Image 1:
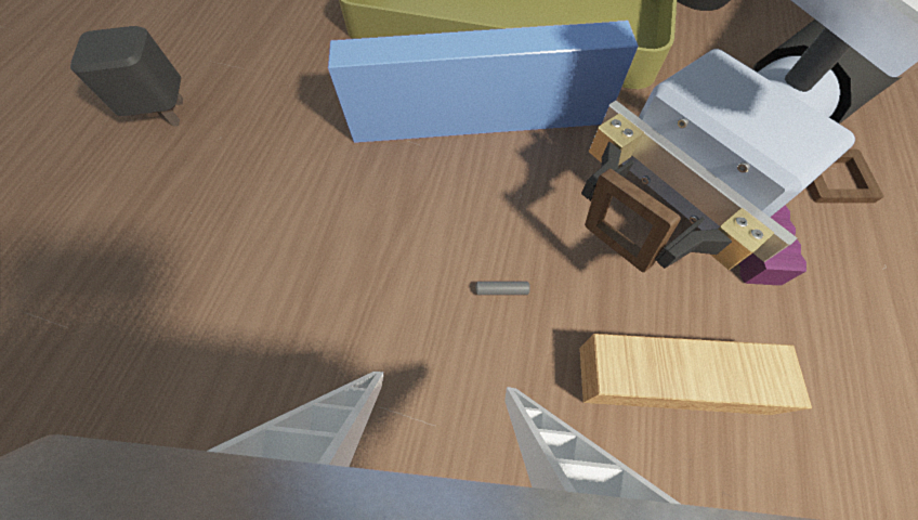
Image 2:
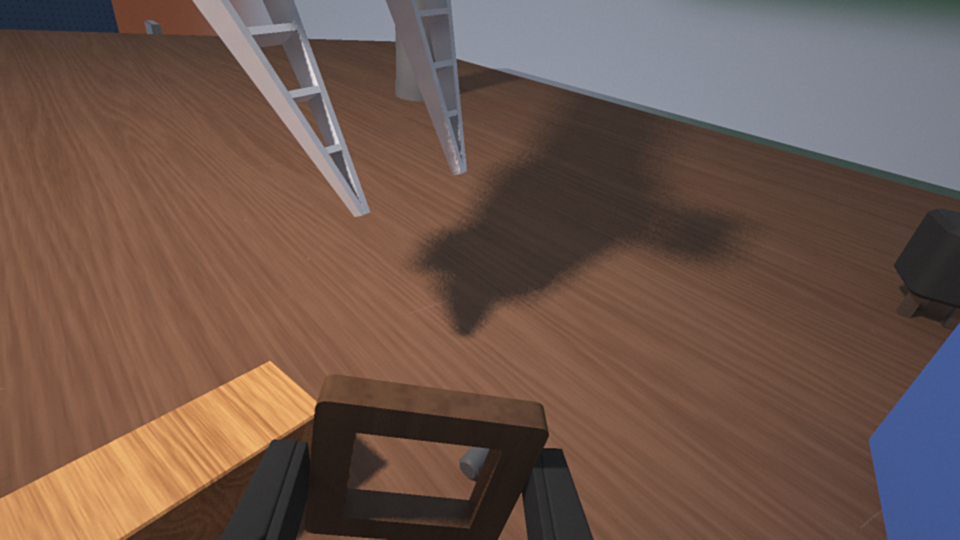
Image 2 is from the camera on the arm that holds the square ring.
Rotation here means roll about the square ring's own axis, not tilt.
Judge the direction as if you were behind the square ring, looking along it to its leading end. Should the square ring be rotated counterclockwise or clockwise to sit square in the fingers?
Counterclockwise

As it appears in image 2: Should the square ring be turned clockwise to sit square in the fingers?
No
